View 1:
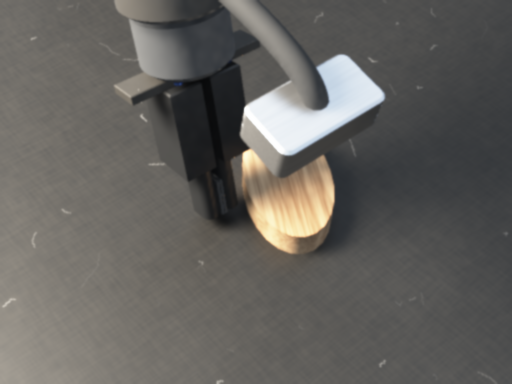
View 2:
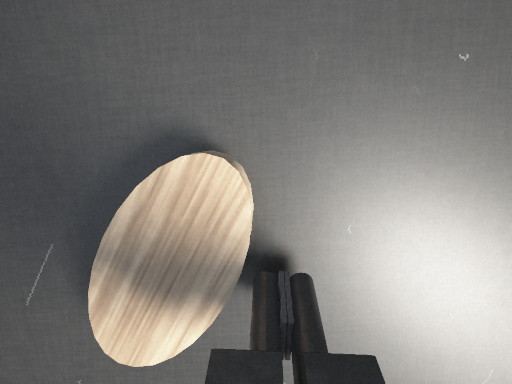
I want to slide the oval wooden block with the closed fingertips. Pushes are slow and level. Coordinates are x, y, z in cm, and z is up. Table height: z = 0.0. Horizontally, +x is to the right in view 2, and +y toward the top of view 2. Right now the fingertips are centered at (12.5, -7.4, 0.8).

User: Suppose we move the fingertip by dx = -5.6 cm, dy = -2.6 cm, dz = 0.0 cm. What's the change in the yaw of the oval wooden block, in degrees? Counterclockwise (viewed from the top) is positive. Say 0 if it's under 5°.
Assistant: -24

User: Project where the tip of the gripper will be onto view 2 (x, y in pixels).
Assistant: (166, 335)

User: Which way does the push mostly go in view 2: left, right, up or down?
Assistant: left
